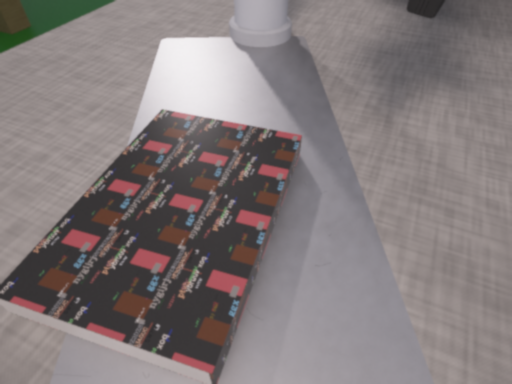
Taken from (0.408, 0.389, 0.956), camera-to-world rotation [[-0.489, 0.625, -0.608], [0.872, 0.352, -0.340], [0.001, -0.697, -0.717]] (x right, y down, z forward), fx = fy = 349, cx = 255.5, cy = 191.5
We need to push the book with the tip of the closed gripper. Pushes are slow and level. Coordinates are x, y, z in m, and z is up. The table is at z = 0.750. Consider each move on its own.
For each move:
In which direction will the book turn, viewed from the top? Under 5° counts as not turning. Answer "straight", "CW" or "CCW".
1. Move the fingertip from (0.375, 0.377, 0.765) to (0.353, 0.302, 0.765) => CW
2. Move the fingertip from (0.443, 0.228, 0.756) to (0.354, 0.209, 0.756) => CW
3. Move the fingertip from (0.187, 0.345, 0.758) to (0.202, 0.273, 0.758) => CCW
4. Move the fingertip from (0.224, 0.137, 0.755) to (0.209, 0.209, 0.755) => CW
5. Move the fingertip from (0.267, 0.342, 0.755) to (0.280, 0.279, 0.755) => straight
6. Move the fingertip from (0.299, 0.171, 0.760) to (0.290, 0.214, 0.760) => straight
